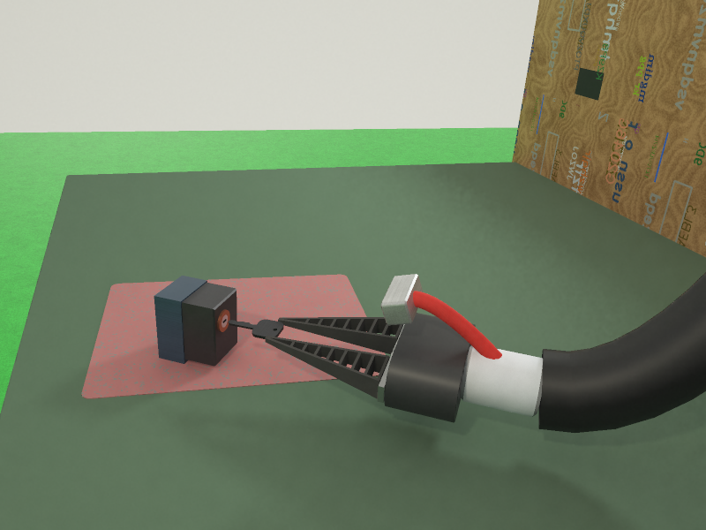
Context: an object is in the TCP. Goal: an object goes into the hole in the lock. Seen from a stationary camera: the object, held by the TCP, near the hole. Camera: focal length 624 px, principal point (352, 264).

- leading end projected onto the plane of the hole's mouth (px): (219, 319)
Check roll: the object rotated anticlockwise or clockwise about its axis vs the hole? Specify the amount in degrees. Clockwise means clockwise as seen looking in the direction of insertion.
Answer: Can't tell exactly from this view: somewhere between 31 degrees clockwise and 34 degrees anticlockwise. I'd look again from closer, or from another side.
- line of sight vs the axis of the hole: 65 degrees
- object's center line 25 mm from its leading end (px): (251, 326)
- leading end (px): (228, 321)
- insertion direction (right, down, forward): [-0.95, -0.18, 0.25]
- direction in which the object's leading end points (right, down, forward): [-0.94, -0.15, 0.30]
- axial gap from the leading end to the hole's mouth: 10 mm
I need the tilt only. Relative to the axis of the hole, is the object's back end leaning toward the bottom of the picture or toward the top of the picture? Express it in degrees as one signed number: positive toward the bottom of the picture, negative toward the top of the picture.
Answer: -1
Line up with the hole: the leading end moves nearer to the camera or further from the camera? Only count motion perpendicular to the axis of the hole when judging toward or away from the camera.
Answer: further
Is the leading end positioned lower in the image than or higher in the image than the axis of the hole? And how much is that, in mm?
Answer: 0 mm
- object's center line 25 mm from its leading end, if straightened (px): (251, 326)
